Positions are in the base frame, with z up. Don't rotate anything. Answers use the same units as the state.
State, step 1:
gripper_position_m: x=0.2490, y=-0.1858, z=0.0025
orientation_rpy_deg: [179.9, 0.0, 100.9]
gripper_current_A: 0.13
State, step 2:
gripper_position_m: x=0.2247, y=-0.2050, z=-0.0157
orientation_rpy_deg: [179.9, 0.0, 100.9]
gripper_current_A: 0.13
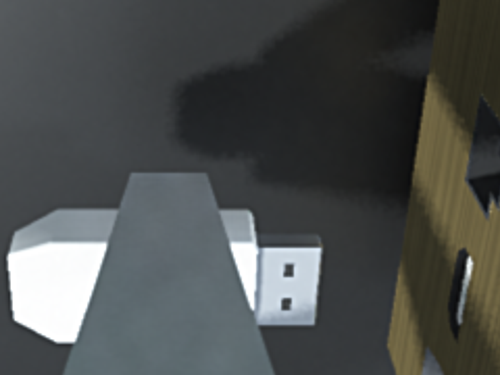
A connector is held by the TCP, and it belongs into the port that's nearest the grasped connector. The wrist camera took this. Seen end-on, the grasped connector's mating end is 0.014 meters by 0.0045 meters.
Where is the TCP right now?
x=0.2247, y=-0.2050, z=-0.0157
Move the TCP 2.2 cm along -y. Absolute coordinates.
x=0.2247, y=-0.2270, z=-0.0157
